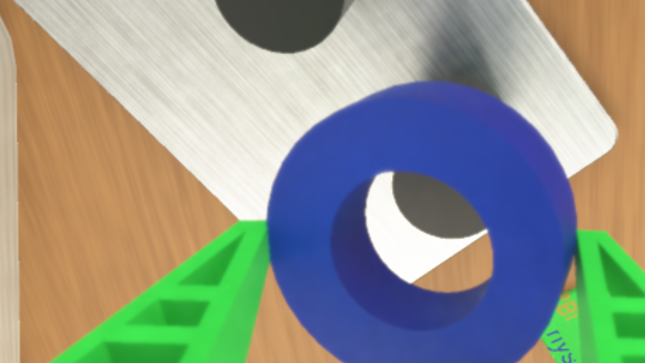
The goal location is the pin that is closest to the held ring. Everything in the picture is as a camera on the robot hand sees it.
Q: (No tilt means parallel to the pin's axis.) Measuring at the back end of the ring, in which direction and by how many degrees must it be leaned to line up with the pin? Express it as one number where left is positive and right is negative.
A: -13°
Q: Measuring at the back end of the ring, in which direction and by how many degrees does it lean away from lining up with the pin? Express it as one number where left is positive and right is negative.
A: +13°
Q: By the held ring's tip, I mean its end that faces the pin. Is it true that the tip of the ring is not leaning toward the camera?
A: Yes
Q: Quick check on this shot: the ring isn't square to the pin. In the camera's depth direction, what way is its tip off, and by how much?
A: Away from the camera, 7°
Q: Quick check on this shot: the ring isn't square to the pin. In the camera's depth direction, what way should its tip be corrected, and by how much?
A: Toward the camera, 7°
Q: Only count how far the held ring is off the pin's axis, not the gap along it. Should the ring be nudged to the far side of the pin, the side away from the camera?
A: Yes
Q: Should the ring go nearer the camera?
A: No
